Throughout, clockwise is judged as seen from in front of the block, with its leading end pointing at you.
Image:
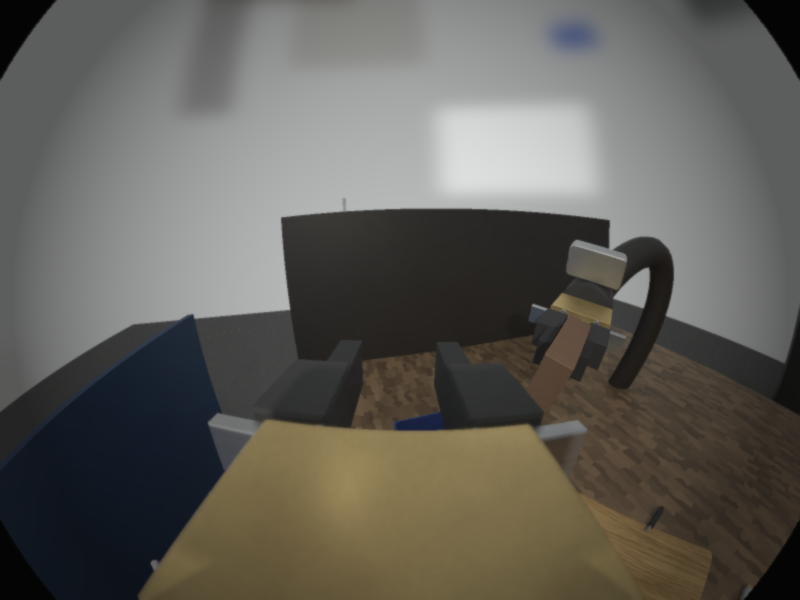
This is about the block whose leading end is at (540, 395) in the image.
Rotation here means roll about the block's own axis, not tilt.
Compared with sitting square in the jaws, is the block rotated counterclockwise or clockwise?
Clockwise
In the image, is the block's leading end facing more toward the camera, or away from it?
Toward
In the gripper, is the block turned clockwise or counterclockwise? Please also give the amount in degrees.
8° clockwise
